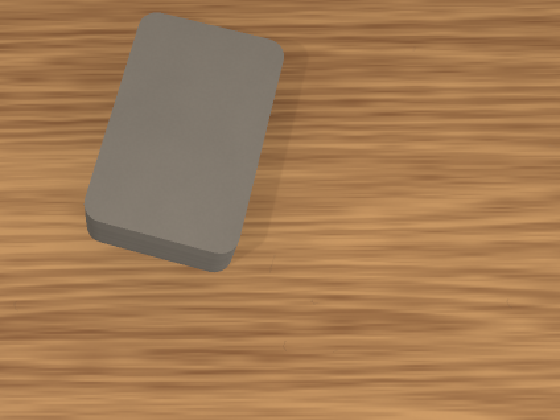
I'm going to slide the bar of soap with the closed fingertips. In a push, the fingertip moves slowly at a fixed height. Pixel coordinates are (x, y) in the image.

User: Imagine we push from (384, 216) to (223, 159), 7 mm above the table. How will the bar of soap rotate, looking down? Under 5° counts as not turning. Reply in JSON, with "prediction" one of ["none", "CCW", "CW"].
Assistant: {"prediction": "none"}
